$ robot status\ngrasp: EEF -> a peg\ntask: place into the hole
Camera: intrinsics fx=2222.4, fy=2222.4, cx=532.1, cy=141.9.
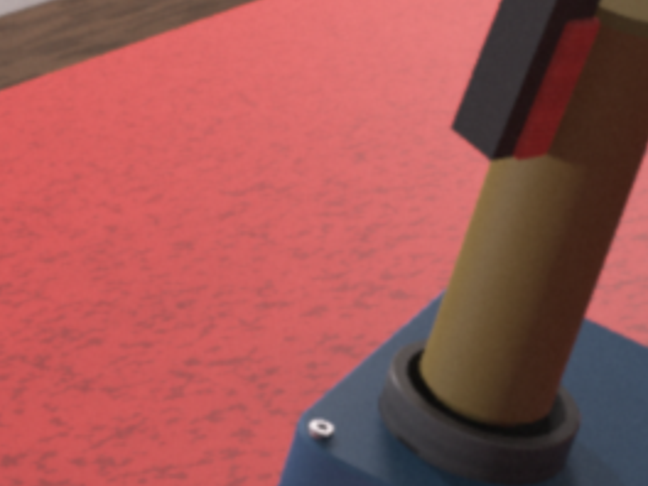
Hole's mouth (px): (486, 390)
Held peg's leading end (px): (483, 392)
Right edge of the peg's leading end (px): (537, 412)
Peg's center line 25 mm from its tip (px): (526, 271)
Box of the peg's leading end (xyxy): [428, 361, 537, 425]
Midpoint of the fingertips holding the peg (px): (569, 127)
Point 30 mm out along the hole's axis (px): (538, 243)
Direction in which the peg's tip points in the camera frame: [-0.31, 0.88, 0.37]
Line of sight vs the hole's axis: 62 deg
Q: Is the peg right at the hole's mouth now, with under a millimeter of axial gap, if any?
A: Yes
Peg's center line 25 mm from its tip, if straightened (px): (526, 271)
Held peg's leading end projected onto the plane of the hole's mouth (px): (482, 393)
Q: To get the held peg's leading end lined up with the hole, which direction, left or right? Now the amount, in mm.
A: 0.4 mm right
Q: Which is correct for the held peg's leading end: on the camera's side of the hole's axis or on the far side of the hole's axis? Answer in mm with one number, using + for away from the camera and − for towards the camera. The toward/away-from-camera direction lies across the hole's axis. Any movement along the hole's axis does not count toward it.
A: -1.8
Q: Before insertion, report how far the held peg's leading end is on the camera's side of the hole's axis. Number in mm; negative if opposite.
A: 1.8
